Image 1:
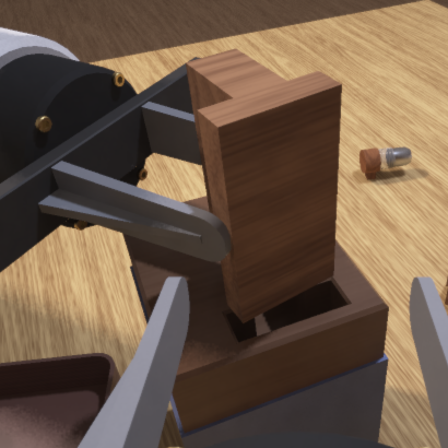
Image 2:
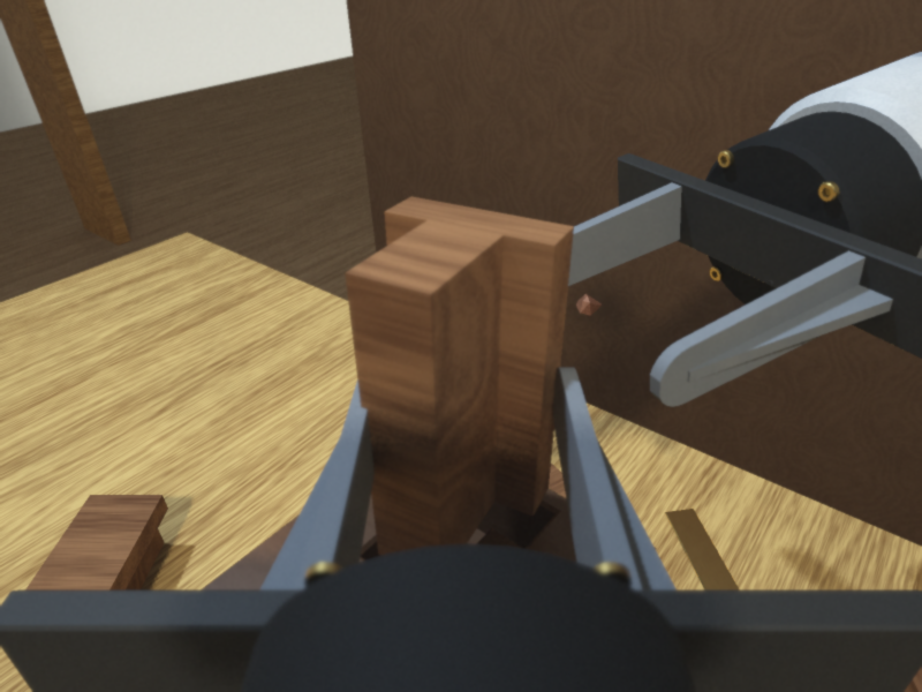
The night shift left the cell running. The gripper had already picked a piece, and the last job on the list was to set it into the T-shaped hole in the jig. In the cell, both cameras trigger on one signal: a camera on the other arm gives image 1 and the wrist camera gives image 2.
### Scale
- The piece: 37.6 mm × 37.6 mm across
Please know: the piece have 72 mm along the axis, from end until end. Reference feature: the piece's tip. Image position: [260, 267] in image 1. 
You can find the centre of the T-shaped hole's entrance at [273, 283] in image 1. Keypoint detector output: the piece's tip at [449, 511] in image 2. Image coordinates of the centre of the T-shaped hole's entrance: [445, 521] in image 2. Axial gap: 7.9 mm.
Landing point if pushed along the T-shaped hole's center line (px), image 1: [262, 283]
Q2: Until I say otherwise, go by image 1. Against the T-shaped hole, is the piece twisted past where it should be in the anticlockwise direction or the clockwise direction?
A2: anticlockwise
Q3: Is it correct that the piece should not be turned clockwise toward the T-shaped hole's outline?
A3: No
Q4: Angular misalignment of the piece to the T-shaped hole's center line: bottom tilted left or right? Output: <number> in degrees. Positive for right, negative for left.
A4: -0.8
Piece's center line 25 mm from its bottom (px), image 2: [447, 434]
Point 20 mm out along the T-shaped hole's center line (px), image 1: [269, 241]
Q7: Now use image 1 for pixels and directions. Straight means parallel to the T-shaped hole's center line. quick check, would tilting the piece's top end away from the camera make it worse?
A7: no
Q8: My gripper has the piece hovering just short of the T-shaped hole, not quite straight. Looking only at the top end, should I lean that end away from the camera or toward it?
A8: Away from the camera.
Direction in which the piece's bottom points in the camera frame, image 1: [0.01, 0.73, 0.69]
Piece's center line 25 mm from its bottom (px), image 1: [256, 213]
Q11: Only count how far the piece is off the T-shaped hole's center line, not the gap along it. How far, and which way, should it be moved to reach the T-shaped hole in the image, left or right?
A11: 3.9 mm right
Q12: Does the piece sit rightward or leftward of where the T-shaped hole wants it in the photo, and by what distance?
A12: Leftward, 3.9 mm
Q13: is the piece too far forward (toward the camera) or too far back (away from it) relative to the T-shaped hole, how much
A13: too far back, 0.6 mm
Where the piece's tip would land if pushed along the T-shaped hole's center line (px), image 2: [450, 532]
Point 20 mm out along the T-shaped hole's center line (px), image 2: [441, 466]
